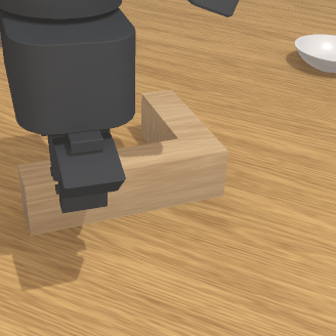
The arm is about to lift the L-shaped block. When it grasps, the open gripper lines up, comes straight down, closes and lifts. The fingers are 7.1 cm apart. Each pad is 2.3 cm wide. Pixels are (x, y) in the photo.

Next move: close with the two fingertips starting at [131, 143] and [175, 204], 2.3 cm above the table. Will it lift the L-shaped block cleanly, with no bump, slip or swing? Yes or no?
Yes
